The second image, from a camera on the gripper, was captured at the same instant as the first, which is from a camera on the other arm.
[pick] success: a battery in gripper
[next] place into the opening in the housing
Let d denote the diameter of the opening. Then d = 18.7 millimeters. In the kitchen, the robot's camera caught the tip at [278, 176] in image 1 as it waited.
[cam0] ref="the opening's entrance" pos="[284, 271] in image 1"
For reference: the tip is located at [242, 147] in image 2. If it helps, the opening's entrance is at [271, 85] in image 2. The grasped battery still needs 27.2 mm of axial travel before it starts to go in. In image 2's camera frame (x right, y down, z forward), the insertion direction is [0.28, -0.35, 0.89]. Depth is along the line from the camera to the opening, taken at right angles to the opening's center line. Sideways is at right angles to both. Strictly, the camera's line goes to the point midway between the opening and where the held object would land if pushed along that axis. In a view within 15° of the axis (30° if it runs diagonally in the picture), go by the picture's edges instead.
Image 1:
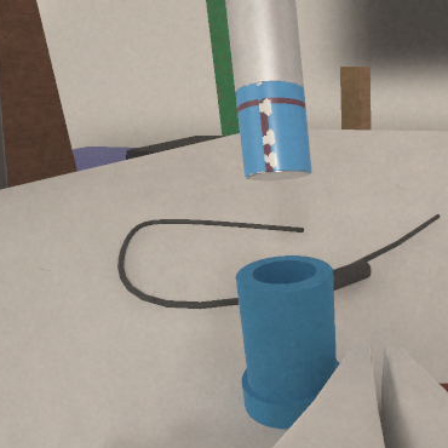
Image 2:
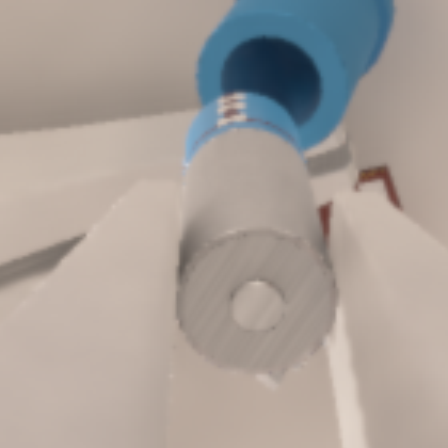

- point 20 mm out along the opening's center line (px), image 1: [279, 204]
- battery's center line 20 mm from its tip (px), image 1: [271, 100]
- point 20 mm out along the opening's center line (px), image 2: [243, 130]
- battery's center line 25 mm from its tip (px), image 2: [247, 195]
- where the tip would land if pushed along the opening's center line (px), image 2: [280, 83]
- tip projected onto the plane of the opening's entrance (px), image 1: [285, 269]
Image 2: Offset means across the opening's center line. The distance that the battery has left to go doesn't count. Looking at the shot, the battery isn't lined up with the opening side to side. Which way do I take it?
Left
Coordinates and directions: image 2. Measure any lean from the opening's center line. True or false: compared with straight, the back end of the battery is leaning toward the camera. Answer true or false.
true
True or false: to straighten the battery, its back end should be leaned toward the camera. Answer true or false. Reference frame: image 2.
false
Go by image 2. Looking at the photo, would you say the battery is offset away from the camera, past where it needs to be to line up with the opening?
No
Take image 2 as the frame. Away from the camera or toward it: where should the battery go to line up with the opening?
Away from it
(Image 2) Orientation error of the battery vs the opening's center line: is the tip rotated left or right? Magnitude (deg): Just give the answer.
9 deg left
